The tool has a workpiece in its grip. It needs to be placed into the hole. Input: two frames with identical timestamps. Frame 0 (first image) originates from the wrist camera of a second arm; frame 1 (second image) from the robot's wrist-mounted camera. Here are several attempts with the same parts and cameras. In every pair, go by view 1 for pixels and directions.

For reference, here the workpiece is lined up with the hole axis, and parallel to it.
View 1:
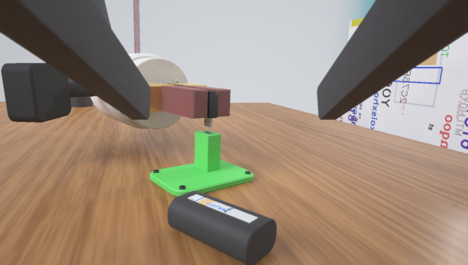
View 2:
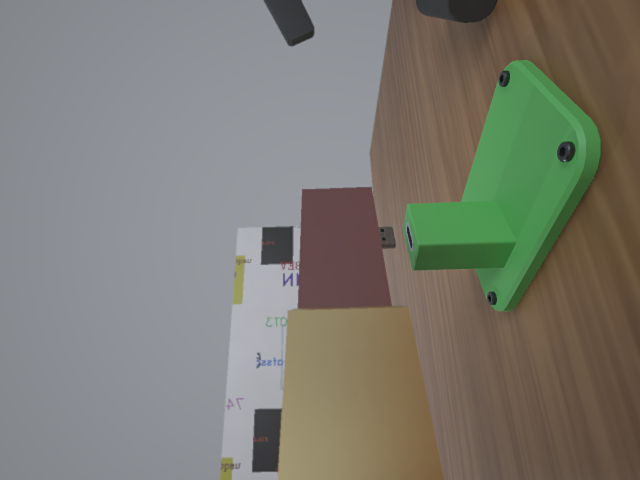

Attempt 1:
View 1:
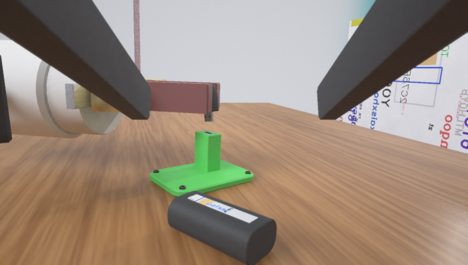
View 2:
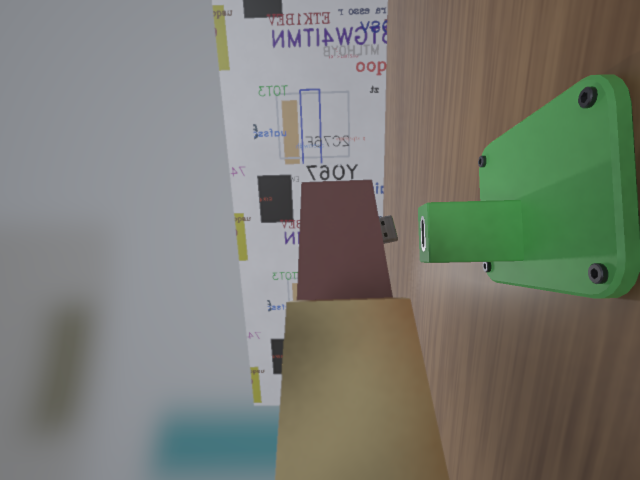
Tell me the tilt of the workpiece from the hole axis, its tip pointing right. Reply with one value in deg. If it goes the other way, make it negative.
5.6

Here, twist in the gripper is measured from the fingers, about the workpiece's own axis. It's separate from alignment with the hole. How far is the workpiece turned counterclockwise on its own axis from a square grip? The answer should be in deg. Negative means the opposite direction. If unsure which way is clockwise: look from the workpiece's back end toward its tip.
-29.2

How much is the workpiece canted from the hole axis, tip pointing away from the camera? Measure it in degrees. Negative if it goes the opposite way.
-8.9

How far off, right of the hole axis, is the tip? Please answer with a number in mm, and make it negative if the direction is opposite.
0.7

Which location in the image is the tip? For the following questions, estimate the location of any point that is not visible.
(209, 121)

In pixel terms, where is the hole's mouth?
(208, 132)

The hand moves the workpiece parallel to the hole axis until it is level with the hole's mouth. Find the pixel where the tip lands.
(209, 133)

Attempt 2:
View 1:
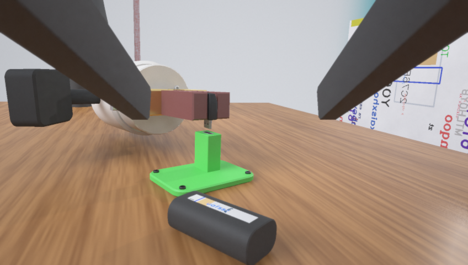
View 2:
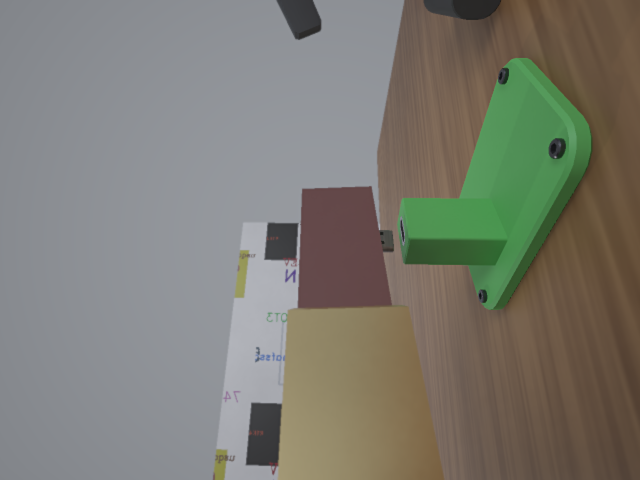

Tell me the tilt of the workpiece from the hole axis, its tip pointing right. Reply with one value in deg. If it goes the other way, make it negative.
0.4

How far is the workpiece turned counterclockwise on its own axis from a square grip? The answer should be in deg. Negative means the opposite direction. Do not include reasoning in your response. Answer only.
-0.5

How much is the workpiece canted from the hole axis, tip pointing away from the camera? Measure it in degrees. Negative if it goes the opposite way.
1.9

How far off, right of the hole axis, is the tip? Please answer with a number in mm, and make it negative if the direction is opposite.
-0.3

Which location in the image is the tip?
(207, 127)

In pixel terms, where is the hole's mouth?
(208, 132)

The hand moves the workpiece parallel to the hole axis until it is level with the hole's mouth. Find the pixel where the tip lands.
(207, 131)
